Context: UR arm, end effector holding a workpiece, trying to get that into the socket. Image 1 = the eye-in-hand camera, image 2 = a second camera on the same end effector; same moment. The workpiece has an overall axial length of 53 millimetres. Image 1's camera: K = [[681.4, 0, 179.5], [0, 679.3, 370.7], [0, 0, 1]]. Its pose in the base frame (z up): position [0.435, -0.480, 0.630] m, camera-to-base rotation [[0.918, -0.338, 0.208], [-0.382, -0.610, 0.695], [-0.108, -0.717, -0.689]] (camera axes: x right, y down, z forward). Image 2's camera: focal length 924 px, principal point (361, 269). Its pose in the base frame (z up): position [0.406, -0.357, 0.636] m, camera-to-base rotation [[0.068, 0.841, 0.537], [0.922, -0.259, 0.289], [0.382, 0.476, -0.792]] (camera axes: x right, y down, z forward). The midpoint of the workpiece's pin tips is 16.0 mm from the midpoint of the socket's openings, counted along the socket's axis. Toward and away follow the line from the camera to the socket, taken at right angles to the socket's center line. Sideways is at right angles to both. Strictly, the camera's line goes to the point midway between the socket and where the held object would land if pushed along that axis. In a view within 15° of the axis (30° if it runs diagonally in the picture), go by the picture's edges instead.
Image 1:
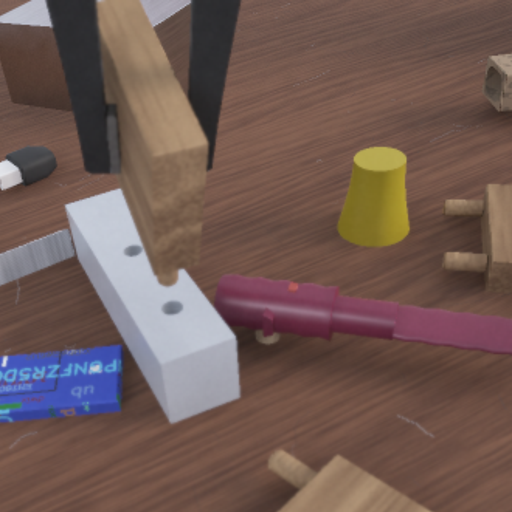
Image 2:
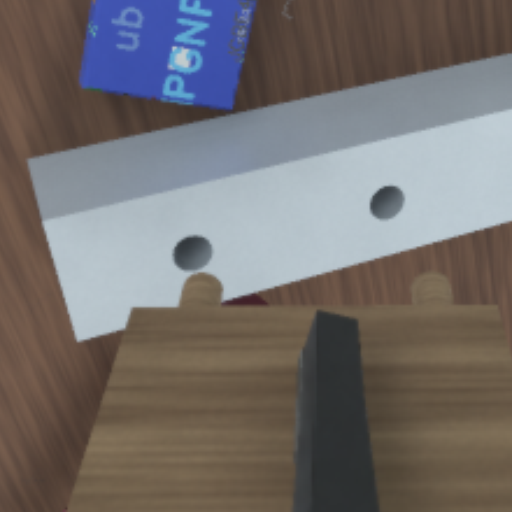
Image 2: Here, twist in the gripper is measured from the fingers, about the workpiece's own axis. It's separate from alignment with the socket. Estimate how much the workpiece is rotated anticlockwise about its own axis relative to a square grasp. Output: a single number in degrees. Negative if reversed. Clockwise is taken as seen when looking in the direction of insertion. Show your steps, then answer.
Across its leading end, its midline runs from (184, 287) to (448, 285)
Square in the fingers, that would run from (186, 254) to (441, 316)
So it's rolled about 16° anticlockwise
=> 16

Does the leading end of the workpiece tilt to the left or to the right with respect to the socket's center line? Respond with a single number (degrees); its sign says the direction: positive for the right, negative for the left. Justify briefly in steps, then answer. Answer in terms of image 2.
Leading end at (317, 286)
10 mm back along its center line: (316, 327)
If it were straight, that would be at (343, 323)
The difference has a component of 23.8 px to the left
At about 7.54 px/mm, that's 23.8 / 7.54 = 3.2 mm
Its rear end leans asin(3.2 / 10) = 19° that way, so its leading end points to the right
=> 19

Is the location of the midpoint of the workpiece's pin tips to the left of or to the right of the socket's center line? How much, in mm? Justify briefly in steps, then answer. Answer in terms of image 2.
Leading end at (317, 286), socket at (293, 227)
Gap along the axis ≈ 16.0 mm
Pushed straight in, it lands at (281, 235)
Its miss has a component of 14.1 px to the left
Scale that way ≈ 6.44 px/mm
Offset = 14.1 / 6.44 = 2.2 mm
=> 2.2 mm left

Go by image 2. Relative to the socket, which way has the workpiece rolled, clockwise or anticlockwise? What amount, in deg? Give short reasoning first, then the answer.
Across its leading end, its midline runs from (184, 287) to (448, 285)
Matched to the socket, that would run from (185, 296) to (449, 276)
So it's rolled about 5° clockwise
=> 5° clockwise
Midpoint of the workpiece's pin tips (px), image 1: (149, 232)
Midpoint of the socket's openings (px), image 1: (151, 277)
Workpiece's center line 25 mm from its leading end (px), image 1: (146, 166)
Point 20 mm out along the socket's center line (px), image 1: (141, 217)
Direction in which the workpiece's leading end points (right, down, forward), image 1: [-0.02, 0.45, 0.89]
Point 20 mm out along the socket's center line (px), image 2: (340, 291)
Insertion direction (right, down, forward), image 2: [-0.38, -0.48, 0.79]
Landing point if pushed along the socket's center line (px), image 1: (156, 280)

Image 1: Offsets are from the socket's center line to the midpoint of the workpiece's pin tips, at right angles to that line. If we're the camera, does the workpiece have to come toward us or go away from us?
away from us
